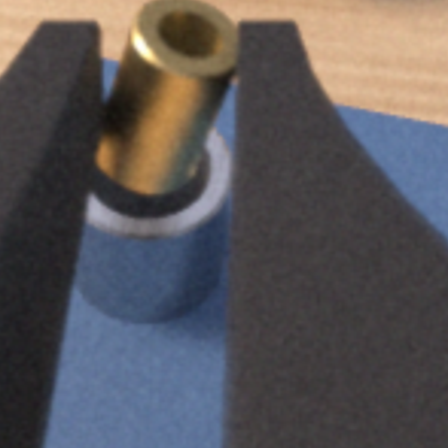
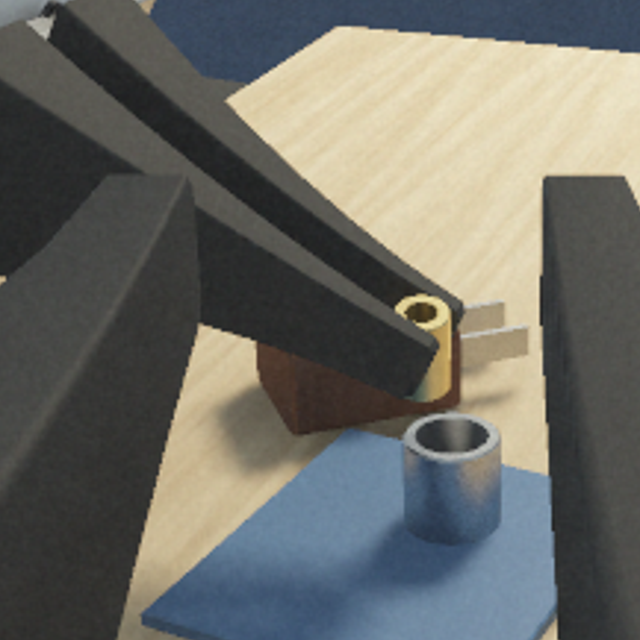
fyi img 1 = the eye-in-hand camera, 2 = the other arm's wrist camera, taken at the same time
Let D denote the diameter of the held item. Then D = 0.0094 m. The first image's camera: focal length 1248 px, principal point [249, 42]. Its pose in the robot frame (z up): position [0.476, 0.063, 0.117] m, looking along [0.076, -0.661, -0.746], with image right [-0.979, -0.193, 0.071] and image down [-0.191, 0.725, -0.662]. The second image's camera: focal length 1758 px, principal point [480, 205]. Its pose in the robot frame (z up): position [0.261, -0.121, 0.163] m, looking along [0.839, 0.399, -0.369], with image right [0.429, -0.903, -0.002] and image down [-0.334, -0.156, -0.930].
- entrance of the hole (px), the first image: [148, 165]
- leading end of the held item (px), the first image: [145, 151]
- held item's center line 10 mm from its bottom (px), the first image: [174, 75]
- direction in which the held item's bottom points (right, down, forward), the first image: [-0.29, 0.69, 0.66]
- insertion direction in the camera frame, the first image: [-0.07, 0.66, 0.75]
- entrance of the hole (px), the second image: [451, 435]
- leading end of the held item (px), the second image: [422, 382]
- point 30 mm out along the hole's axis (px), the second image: [450, 271]
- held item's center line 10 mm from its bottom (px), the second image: [421, 336]
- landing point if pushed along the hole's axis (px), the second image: [422, 431]
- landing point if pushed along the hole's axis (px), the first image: [144, 209]
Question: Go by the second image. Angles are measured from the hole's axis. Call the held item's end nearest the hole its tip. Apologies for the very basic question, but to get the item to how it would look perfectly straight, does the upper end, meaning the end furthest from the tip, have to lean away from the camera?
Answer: Yes
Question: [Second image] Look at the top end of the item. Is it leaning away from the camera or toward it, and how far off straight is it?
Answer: Toward the camera, 13.6 degrees
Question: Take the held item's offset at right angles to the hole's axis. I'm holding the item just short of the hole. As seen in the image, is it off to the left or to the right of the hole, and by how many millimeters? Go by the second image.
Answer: To the left, 5 mm
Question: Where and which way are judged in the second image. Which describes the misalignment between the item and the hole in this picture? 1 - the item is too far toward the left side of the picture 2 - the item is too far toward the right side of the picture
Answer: 1
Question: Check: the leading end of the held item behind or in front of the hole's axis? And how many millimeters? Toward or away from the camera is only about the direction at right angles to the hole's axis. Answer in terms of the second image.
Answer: 1 mm behind
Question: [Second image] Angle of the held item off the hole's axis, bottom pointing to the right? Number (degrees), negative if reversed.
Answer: -0.6
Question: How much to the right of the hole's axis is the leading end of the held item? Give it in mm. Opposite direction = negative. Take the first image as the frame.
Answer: 0
